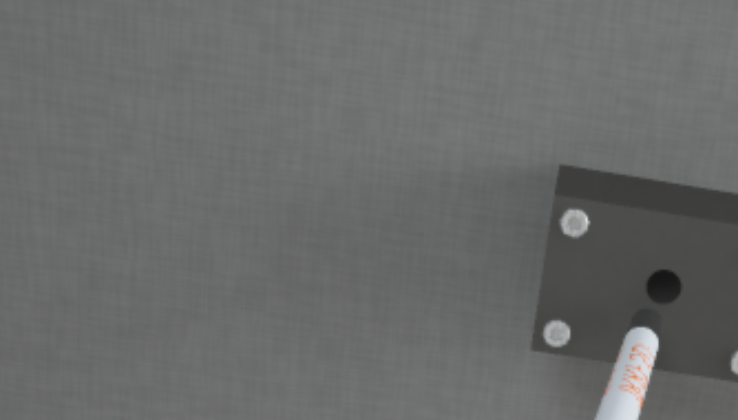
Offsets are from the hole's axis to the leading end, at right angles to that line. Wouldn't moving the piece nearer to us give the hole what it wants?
Yes
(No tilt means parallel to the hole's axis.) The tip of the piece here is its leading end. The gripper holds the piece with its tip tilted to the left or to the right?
The tip is tilted to the right.
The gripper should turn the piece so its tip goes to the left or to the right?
So the tip goes to the left.
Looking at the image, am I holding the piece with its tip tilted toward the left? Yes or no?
No
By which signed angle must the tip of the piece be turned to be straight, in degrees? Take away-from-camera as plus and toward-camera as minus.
+2°
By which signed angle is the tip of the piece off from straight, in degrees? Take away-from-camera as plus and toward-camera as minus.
-2°
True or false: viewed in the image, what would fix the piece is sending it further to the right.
True
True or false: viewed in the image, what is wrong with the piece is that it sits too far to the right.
False
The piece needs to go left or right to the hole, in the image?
Right
